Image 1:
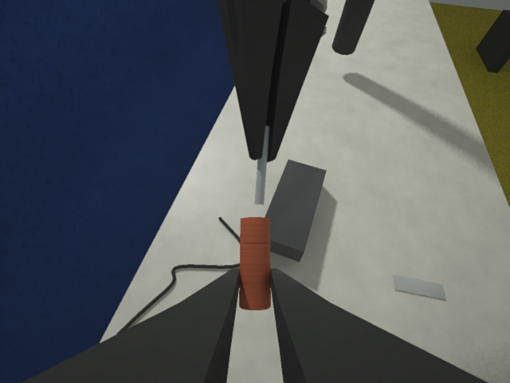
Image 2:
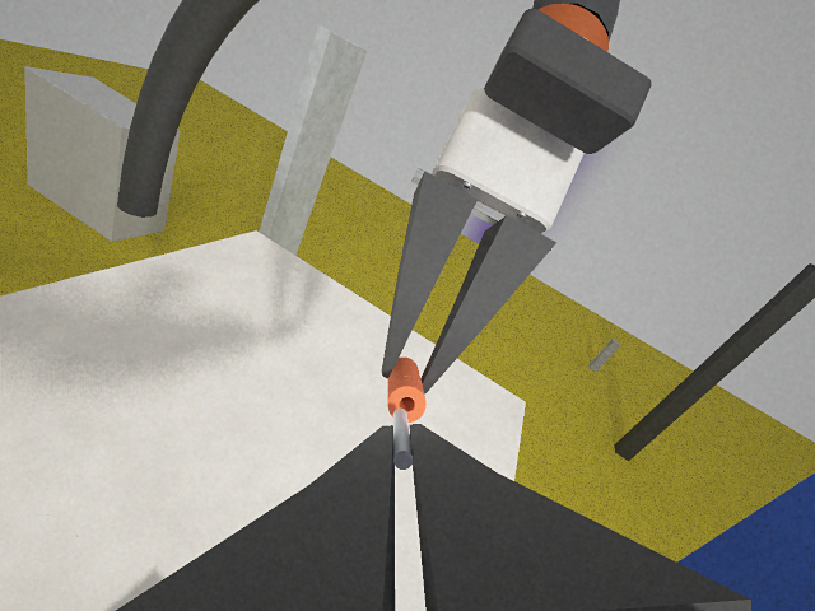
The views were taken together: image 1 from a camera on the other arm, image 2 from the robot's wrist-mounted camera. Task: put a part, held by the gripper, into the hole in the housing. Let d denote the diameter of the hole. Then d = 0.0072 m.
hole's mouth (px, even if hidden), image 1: (255, 219)
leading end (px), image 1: (259, 204)
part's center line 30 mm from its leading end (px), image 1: (262, 157)
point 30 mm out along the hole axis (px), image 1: (255, 171)
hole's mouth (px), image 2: (407, 404)
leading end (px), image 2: (400, 415)
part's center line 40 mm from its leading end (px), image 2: (402, 448)
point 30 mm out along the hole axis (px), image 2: (410, 435)
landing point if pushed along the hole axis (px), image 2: (399, 406)
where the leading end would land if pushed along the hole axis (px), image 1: (259, 219)
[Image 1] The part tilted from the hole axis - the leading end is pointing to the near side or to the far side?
far side
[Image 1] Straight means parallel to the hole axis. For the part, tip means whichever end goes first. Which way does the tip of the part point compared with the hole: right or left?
Left
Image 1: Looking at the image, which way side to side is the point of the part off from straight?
Left
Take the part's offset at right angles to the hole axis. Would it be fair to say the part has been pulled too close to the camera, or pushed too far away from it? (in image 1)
pushed
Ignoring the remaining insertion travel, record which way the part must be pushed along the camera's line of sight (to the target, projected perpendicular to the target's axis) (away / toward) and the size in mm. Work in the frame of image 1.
Toward, 2.3 mm
